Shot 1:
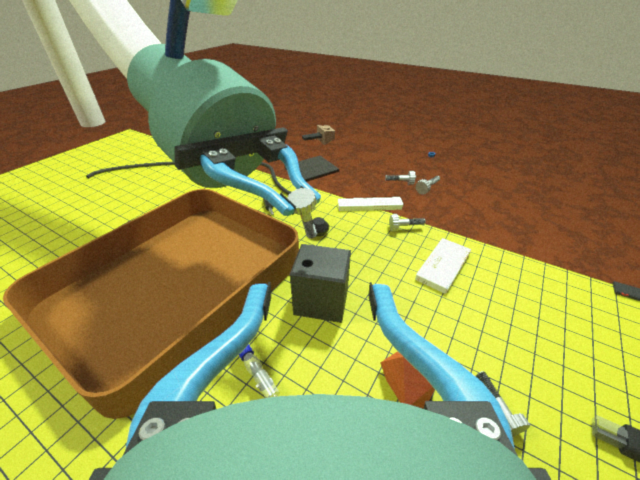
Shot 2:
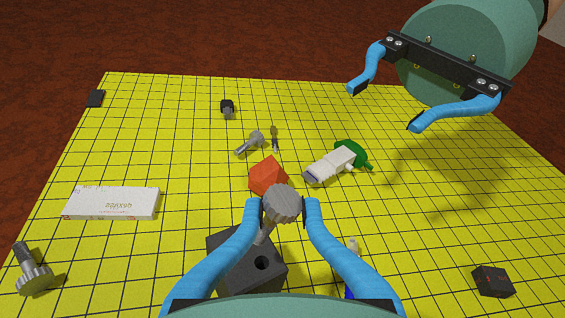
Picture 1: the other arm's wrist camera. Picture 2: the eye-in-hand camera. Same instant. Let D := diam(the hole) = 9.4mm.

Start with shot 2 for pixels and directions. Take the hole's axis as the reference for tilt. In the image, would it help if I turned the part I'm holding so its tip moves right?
Yes

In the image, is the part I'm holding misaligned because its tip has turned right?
No

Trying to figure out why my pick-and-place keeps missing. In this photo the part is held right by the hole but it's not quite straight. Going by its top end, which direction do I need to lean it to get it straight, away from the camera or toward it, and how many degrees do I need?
Toward the camera, 2°

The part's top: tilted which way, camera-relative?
Away from the camera.
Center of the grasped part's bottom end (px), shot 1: [311, 234]
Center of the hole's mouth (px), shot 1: [307, 263]
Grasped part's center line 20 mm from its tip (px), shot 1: [306, 216]
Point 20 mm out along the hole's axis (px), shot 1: [306, 244]
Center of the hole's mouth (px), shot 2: [261, 262]
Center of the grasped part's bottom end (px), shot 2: [257, 239]
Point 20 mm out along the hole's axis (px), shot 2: [265, 246]
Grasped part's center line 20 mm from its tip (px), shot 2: [270, 220]
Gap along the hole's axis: 26 mm
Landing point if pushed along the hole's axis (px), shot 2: [253, 261]
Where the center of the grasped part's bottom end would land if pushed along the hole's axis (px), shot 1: [311, 260]

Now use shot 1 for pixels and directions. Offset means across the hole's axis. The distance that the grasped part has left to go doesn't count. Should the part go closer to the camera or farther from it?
Closer

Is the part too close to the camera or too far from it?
Too far
